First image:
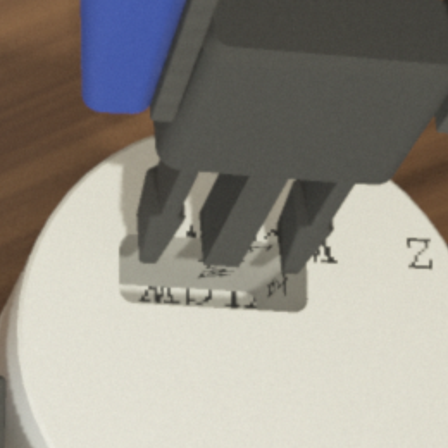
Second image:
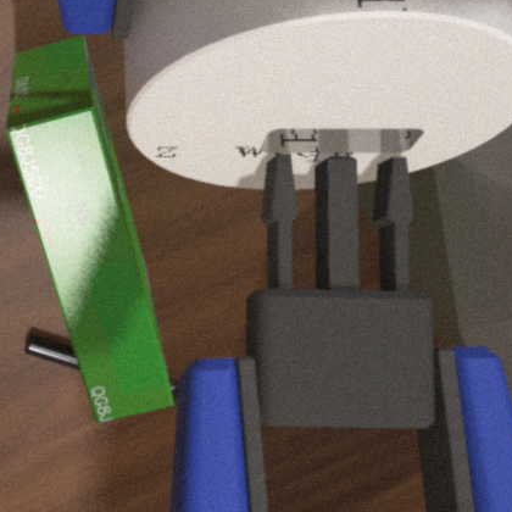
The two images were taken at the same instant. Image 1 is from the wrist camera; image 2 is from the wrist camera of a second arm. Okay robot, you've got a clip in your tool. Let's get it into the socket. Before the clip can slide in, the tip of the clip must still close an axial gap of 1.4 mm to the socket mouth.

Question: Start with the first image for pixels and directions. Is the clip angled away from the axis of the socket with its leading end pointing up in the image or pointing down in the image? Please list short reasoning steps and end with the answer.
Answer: Leading end at [217, 242]
30 mm back along its center line: [313, 60]
If it were straight, that would be at [313, 130]
The difference has a component of 74.5 px up in the image
At about 10.61 px/mm, that's 74.5 / 10.61 = 7.0 mm
Its rear end leans asin(7.0 / 30) = 13° that way, so its leading end points down in the image
Answer: down
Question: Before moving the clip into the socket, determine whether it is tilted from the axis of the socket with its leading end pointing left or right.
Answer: left
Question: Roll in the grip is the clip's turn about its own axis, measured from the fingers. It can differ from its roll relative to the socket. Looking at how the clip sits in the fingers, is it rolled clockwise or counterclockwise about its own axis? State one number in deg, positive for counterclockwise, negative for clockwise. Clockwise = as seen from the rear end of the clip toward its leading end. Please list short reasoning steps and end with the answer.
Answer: Across its leading end, its midline runs from [137, 236] to [296, 248]
Square in the fingers, that would run from [137, 236] to [296, 248]
So it's rolled about 0°
Answer: 0
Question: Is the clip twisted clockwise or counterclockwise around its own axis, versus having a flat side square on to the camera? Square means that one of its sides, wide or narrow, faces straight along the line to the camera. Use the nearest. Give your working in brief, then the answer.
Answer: Across its leading end, its midline runs from [137, 236] to [296, 248]
Square to the camera, that would run from [144, 206] to [291, 279]
So it's rolled about 27° counterclockwise
Answer: counterclockwise
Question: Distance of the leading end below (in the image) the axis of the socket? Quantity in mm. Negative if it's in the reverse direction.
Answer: -2.9
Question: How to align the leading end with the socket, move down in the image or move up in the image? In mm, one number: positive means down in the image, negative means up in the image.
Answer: 2.9
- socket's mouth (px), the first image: [213, 273]
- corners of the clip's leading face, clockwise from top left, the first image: [136, 211], [293, 223], [299, 274], [139, 262]
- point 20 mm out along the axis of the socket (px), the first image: [272, 207]
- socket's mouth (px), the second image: [340, 141]
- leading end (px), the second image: [335, 159]
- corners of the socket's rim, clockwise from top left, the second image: [270, 128], [427, 128], [407, 152], [257, 152]
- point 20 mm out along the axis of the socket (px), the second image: [356, 286]
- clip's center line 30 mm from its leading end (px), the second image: [338, 385]
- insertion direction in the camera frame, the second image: [0.00, -0.94, 0.34]
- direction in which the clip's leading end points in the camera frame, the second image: [0.02, -0.99, 0.11]
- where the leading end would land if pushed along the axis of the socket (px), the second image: [334, 150]
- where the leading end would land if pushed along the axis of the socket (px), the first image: [213, 247]
